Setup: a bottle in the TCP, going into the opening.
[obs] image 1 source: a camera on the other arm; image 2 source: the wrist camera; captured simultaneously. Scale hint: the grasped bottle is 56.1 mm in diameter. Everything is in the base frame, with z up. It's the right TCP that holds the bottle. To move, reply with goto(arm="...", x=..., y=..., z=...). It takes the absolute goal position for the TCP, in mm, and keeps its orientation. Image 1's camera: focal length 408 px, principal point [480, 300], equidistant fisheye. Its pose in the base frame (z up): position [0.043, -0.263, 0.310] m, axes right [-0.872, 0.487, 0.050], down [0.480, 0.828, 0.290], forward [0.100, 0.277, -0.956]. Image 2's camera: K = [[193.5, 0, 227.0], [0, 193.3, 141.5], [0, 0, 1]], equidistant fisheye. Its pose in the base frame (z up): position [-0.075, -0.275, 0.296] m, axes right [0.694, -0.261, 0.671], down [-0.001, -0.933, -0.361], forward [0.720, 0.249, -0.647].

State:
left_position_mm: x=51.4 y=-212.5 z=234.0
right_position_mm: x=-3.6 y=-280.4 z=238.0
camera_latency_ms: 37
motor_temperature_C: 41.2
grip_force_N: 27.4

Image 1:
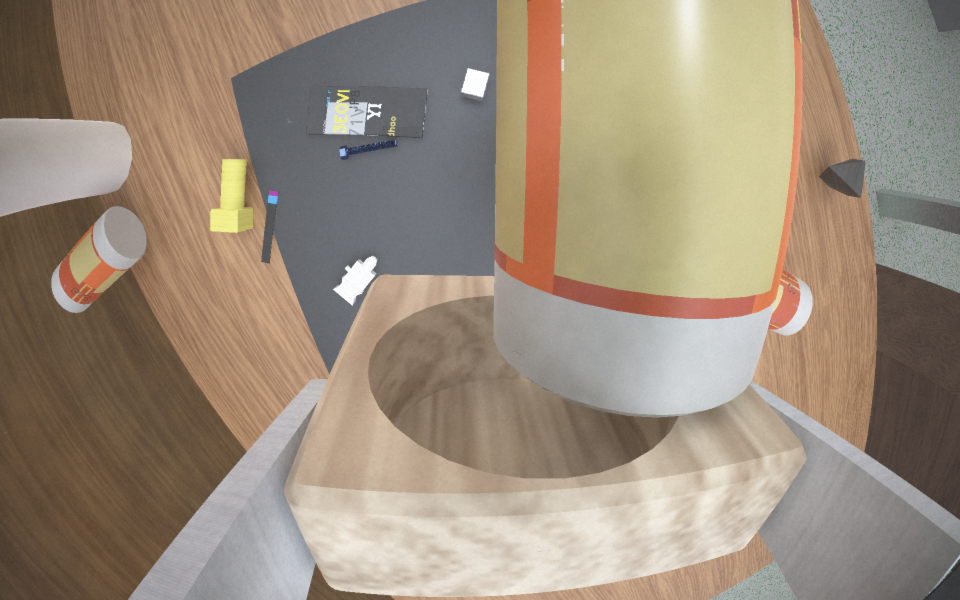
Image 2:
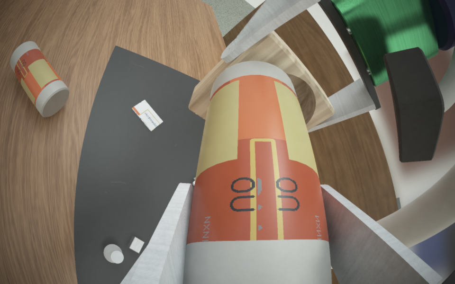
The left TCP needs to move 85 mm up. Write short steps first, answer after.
Now at x=51.4 y=-212.5 z=234.0
Move by x=0.0 y=0.0 z=85.0
x: 51.4 + 0.0 = 51.4
y: -212.5 + 0.0 = -212.5
z: 234.0 + 85.0 = 319.0
Answer: goto(arm="left", x=51.4, y=-212.5, z=319.0)
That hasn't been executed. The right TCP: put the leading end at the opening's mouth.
goto(arm="right", x=15.7, y=-289.7, z=241.4)
